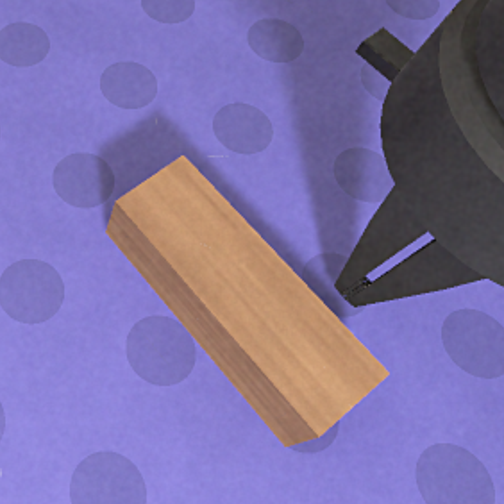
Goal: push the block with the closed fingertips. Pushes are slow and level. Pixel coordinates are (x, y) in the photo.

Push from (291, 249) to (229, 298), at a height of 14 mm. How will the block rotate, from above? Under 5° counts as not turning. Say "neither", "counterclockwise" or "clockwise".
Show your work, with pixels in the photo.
In the photo, it goes mostly left.
The center of mass is at (232, 295).
The push's line passes through the center of mass.
Pushing left, through the center of mass, slides it with almost no turn.
Answer: neither
